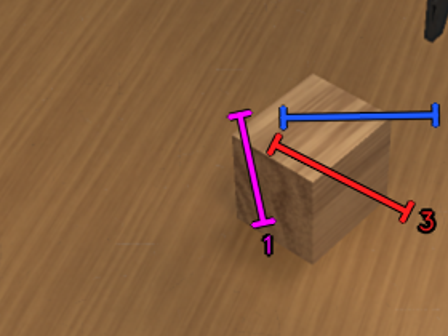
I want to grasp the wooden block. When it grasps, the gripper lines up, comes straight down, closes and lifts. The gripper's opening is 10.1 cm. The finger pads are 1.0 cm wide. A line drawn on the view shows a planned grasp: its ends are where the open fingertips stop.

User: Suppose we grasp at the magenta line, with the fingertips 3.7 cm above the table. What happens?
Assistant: It slips out as the fingers close.
